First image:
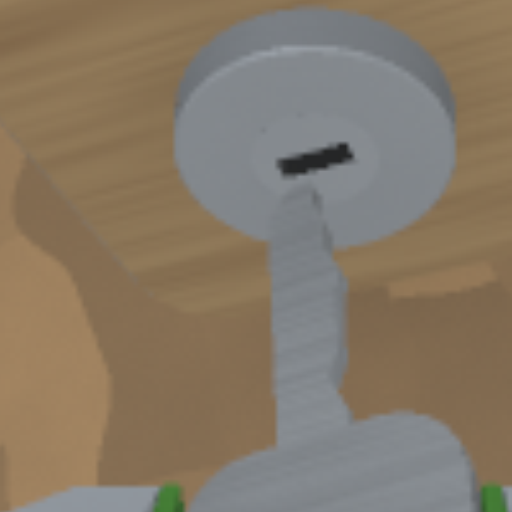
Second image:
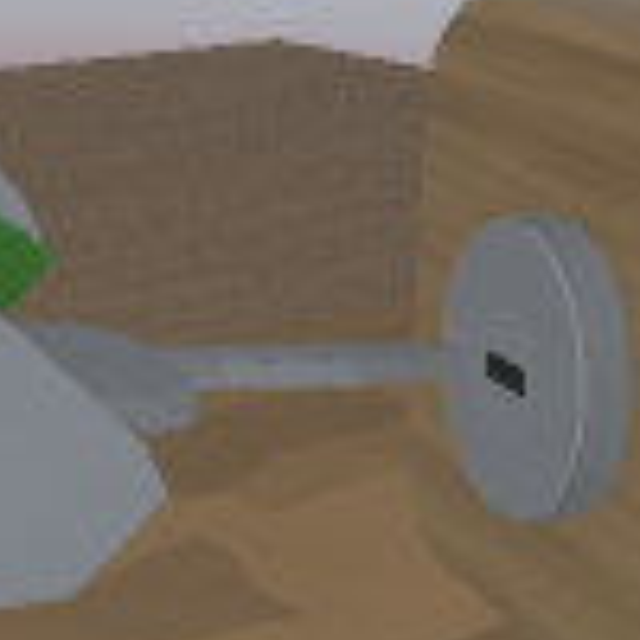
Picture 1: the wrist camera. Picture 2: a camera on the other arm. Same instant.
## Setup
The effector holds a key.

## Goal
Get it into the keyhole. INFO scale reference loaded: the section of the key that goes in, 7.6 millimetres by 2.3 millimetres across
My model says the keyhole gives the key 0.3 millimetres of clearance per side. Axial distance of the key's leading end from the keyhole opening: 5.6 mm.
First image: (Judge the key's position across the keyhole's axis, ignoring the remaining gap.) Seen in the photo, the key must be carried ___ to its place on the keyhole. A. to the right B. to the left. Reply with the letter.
A

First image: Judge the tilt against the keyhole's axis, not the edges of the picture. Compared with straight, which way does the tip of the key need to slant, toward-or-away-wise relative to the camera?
Toward the camera

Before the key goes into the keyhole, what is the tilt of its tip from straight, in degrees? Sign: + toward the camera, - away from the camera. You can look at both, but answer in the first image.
-6°

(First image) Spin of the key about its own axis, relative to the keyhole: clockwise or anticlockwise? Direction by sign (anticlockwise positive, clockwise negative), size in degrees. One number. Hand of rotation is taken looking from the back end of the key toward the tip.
2

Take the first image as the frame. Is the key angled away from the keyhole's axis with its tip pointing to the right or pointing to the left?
Left
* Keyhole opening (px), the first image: (315, 160)
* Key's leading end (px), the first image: (304, 192)
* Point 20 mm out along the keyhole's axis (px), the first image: (312, 316)
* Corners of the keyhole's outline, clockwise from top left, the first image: (274, 161), (346, 142), (355, 160), (285, 178)
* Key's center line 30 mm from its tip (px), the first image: (319, 426)
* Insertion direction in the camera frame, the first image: [0.00, -0.91, 0.41]
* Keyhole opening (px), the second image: (505, 373)
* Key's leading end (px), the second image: (454, 360)
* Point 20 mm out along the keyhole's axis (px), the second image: (321, 390)
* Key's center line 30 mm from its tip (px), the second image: (178, 371)
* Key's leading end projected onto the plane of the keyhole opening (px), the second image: (504, 355)
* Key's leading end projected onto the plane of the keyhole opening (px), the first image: (305, 151)

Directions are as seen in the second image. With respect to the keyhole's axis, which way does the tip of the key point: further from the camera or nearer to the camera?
Further

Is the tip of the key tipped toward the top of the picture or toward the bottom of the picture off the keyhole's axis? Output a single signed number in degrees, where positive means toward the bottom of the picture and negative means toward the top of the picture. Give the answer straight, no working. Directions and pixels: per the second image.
2

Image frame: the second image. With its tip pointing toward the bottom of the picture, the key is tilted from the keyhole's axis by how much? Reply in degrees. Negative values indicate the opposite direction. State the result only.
2
